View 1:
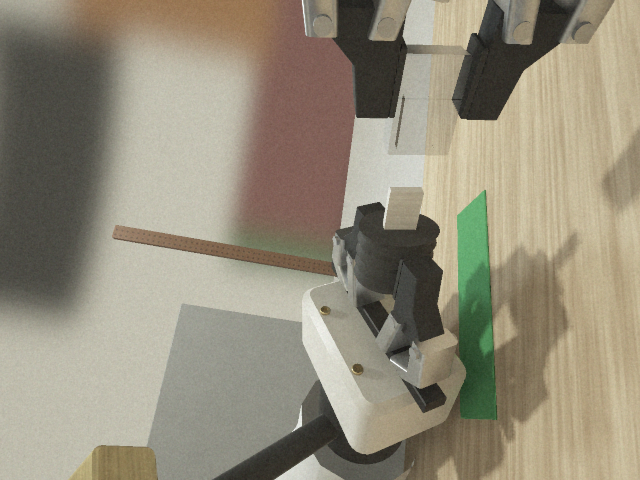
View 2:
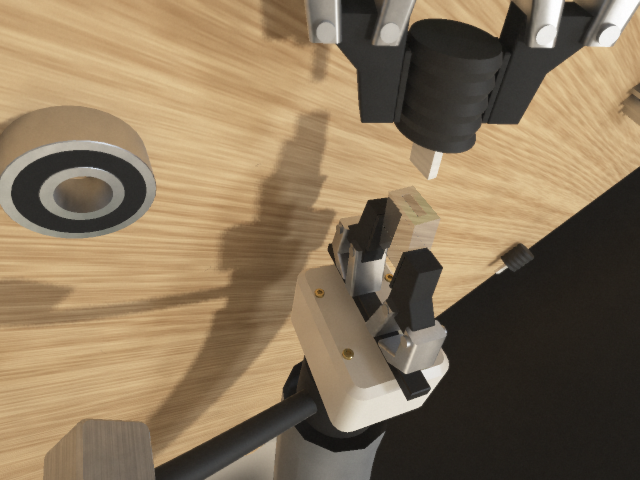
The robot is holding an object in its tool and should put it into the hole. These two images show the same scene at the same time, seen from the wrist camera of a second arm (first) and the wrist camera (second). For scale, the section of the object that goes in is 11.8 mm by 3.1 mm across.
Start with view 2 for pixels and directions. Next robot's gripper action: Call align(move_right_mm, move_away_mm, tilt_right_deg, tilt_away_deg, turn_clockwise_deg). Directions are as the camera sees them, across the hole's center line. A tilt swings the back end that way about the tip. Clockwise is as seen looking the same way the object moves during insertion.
align(0.1, -0.1, 0, 0, 0)

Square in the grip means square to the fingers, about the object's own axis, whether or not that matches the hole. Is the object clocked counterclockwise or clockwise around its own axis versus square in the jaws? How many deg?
21° counterclockwise
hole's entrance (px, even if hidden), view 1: (414, 147)
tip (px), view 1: (406, 189)
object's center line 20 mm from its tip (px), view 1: (397, 234)
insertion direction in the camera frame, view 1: [0.03, -0.77, -0.63]
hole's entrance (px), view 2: (413, 204)
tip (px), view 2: (422, 169)
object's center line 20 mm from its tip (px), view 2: (435, 114)
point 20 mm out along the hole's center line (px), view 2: (425, 158)
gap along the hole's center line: 16 mm
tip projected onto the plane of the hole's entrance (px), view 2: (413, 204)
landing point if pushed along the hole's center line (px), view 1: (414, 147)

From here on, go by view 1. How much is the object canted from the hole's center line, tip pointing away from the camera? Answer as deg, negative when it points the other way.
0
